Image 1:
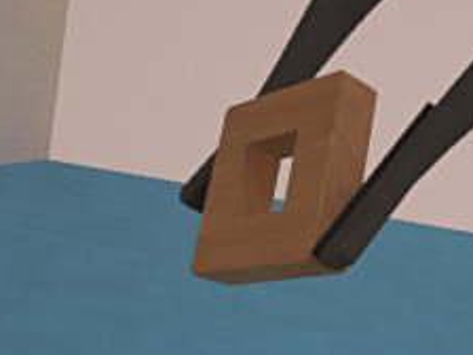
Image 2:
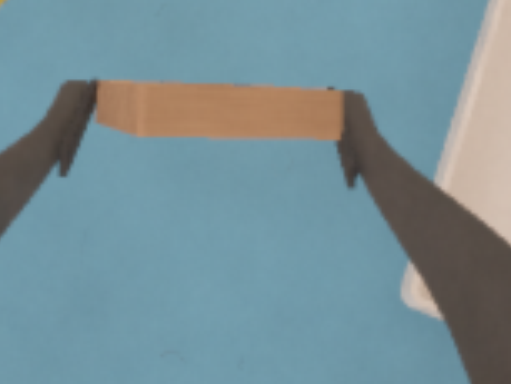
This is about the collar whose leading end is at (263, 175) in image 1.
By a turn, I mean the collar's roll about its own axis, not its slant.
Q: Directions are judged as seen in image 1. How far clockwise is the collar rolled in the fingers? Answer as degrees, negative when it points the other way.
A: -19.2
